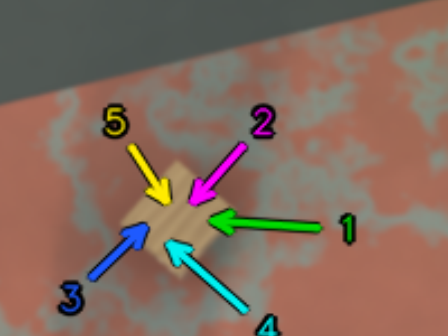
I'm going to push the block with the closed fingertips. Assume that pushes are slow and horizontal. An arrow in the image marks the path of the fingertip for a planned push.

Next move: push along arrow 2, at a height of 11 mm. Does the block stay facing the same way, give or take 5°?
Yes
